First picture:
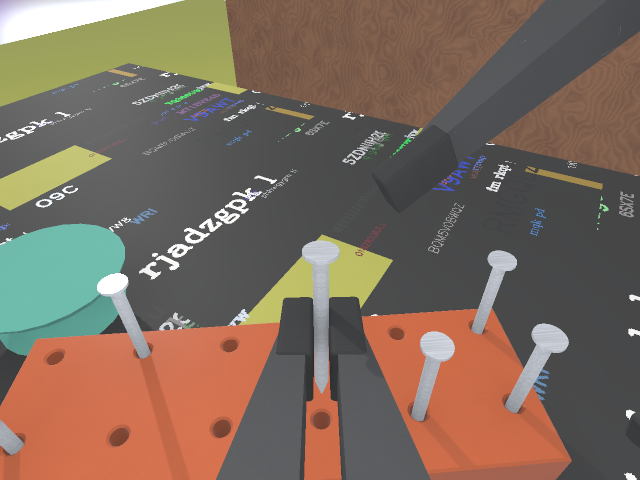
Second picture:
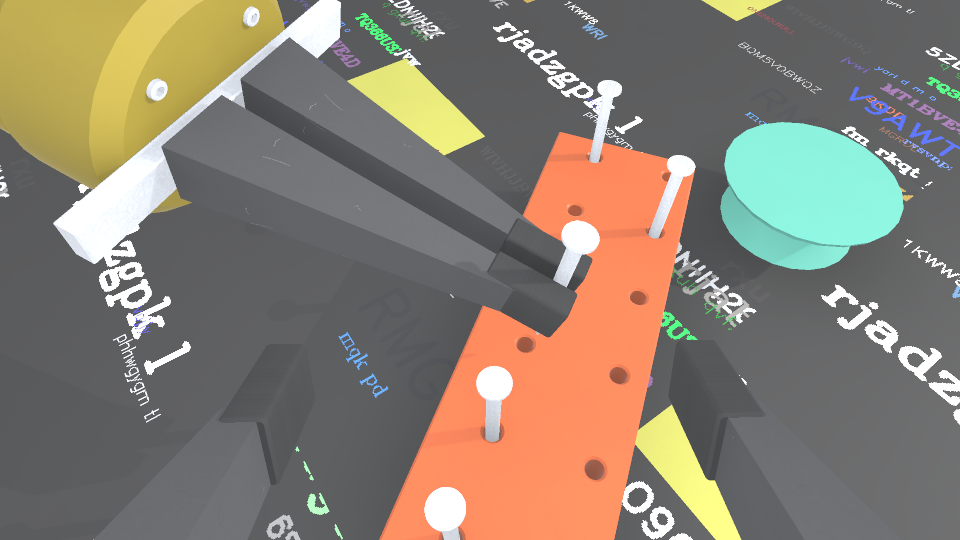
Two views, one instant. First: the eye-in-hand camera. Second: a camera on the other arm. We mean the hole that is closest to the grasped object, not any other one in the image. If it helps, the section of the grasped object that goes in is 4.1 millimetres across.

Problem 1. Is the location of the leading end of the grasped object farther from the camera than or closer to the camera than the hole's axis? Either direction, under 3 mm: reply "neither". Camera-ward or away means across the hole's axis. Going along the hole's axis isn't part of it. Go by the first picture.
Farther
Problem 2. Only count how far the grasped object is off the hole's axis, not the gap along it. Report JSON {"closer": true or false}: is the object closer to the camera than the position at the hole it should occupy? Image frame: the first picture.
{"closer": false}
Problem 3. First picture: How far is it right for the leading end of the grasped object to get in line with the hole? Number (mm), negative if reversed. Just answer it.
-0.2
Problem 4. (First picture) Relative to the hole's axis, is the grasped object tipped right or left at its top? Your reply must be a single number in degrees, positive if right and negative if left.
0
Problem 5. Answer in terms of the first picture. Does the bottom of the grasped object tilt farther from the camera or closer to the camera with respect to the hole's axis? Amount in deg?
7° closer
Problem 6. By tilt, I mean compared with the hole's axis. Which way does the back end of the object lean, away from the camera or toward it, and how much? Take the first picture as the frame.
Away from the camera, 7 degrees.
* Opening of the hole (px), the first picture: [321, 419]
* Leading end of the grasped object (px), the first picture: [321, 392]
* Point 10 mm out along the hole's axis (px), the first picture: [321, 402]
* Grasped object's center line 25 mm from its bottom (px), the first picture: [321, 333]
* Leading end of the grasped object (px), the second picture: [537, 334]
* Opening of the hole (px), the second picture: [525, 343]
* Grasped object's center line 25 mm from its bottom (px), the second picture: [555, 294]
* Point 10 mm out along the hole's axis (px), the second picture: [527, 328]
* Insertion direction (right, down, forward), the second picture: [-0.01, 0.59, 0.81]
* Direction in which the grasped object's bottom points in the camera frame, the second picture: [-0.12, 0.54, 0.83]
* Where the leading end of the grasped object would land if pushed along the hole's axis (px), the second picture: [535, 348]
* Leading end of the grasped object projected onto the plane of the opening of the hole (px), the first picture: [321, 408]
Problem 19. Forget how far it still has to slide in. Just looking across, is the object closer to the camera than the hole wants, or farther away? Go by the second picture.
closer
